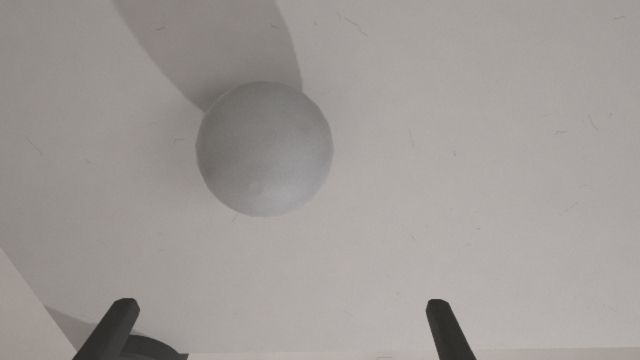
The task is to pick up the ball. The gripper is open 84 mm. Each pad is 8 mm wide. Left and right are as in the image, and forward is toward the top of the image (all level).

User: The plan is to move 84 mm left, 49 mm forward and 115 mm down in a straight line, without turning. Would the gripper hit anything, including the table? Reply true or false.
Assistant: true
